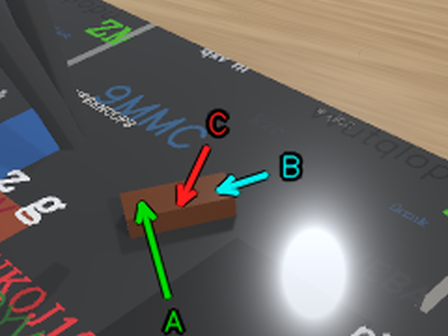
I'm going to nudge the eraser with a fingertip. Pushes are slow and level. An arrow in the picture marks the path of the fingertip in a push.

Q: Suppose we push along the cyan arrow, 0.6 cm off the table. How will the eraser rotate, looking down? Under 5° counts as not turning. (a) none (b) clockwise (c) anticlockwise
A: a
